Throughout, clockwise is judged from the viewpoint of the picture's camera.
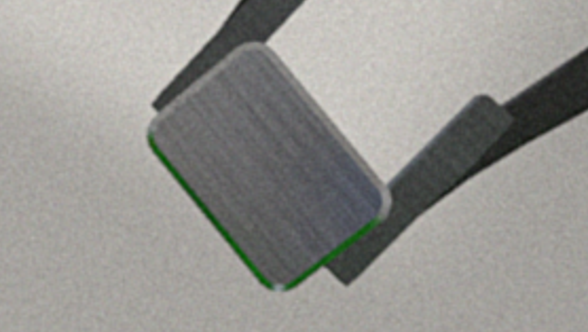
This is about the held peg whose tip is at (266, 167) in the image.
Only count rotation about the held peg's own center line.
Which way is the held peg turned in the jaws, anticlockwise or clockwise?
Clockwise
